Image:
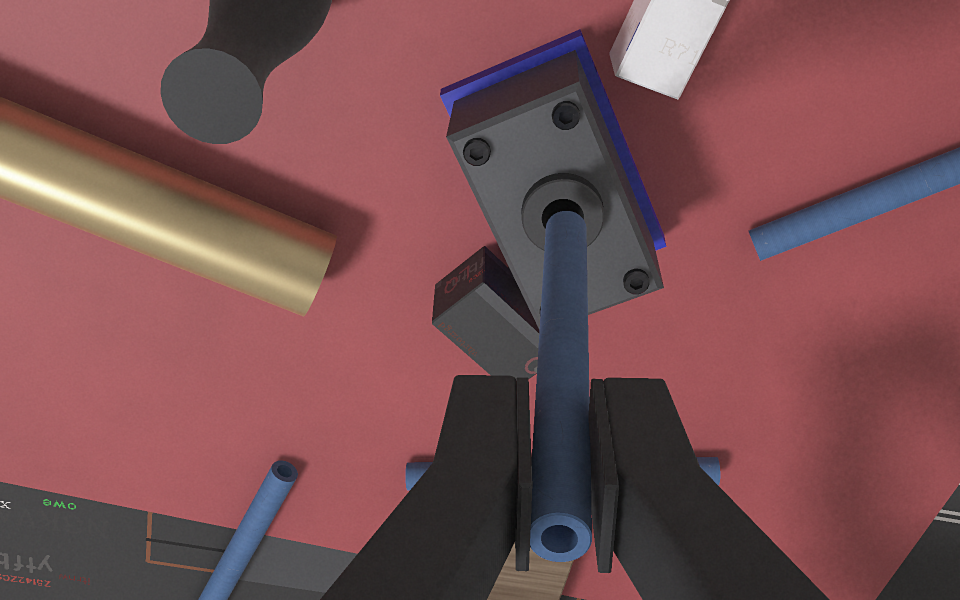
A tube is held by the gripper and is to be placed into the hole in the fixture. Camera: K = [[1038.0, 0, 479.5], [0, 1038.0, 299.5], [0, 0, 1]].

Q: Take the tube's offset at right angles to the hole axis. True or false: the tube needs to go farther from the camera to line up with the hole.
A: True
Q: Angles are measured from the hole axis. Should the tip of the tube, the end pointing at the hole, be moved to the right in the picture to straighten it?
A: No
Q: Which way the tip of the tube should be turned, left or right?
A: It should be turned to the left.
